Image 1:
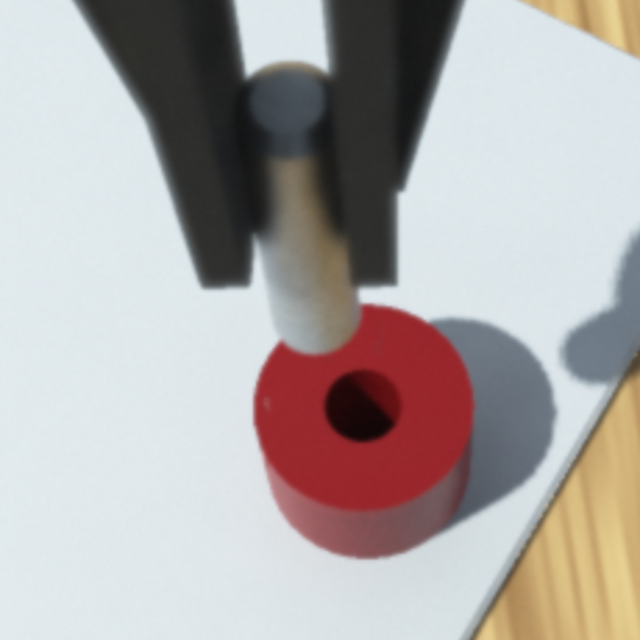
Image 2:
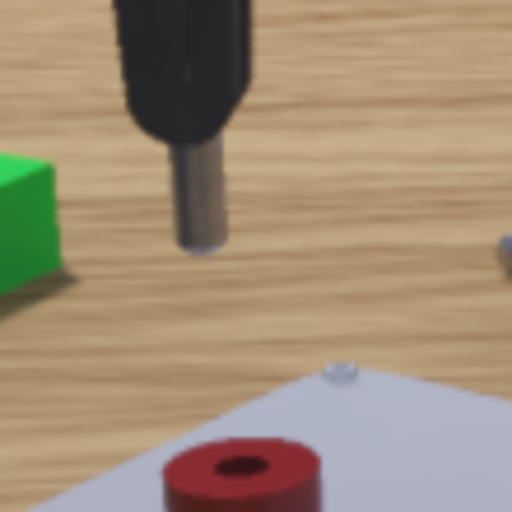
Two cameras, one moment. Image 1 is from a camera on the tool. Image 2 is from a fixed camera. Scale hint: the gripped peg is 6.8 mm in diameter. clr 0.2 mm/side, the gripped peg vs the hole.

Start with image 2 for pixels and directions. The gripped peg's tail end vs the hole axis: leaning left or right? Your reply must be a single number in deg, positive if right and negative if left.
0
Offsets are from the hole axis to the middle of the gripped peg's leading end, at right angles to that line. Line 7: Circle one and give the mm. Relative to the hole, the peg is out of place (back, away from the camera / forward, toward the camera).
Back, away from the camera, 3.3 mm
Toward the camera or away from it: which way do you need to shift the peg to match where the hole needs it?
Toward
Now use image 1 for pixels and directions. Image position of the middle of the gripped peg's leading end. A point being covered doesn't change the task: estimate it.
(316, 318)
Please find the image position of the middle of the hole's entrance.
(363, 405)
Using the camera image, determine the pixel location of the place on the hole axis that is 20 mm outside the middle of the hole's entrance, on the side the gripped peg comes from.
(354, 318)
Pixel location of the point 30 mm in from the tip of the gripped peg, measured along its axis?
(290, 124)
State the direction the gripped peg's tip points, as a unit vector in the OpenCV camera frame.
[0.03, 0.28, 0.96]
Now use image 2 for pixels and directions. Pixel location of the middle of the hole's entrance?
(241, 466)
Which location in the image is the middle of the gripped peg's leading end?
(202, 249)
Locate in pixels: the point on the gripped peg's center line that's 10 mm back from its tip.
(197, 175)
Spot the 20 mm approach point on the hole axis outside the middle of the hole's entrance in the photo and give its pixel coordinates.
(232, 321)
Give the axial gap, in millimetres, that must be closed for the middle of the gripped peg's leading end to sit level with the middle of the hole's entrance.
28.9 mm
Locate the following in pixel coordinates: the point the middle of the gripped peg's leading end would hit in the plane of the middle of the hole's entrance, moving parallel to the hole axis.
(216, 458)
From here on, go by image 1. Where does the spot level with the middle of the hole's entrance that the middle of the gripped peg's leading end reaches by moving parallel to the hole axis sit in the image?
(334, 444)
